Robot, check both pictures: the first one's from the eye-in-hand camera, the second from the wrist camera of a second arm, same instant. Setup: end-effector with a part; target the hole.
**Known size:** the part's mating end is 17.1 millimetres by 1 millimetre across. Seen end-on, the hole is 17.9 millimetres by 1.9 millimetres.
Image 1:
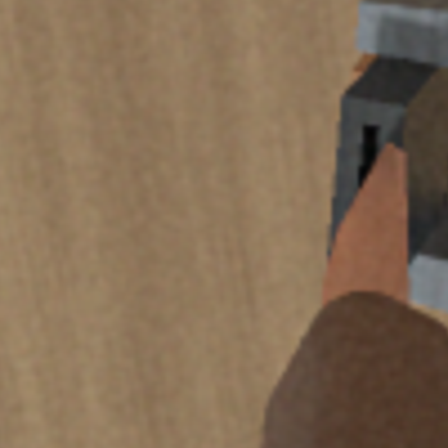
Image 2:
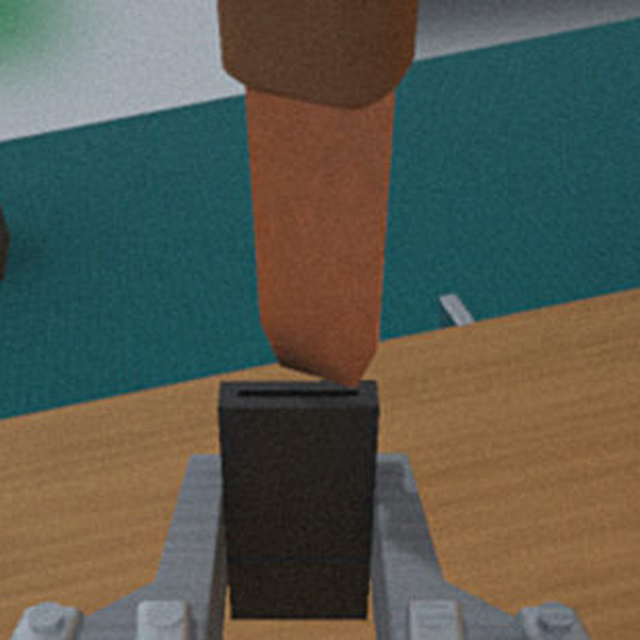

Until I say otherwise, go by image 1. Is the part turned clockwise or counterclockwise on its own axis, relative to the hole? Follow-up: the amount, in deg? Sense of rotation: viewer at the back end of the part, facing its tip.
clockwise, 23°
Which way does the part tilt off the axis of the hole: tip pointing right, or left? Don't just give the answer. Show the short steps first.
Tip at (364, 187)
50 mm back along its center line: (361, 399)
If it were straight, that would be at (219, 370)
The difference has a component of 136.4 px right
At about 10.41 px/mm, that's 136.4 / 10.41 = 13.1 mm
Its back end leans asin(13.1 / 50) = 15° that way, so its tip points left
Answer: left
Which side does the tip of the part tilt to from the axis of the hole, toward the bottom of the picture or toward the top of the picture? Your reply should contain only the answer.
up
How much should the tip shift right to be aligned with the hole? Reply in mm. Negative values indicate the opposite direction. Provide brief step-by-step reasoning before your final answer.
Tip at (364, 187), hole at (364, 200)
Gap along the axis ≈ 3.3 mm
Pushed straight in, it lands at (372, 177)
Its miss has a component of 7.5 px right
Scale that way ≈ 8.51 px/mm
Offset = 7.5 / 8.51 = 0.9 mm
Answer: -0.9
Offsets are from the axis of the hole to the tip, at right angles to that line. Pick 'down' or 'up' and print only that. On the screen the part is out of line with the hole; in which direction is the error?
up
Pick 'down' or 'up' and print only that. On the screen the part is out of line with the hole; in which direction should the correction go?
down
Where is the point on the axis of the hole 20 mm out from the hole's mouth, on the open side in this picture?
(314, 265)
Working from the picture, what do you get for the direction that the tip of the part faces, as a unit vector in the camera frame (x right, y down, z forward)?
[0.02, -0.55, 0.84]
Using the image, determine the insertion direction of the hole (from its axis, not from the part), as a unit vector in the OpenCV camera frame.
[0.28, -0.49, 0.82]
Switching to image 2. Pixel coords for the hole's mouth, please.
(298, 393)
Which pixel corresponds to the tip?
(318, 376)
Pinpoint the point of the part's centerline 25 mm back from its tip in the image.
(318, 236)
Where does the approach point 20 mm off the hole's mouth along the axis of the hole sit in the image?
(297, 267)
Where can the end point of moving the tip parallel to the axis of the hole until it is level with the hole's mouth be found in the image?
(318, 395)
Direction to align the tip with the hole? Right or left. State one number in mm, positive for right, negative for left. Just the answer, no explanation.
-2.9
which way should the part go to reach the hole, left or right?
left
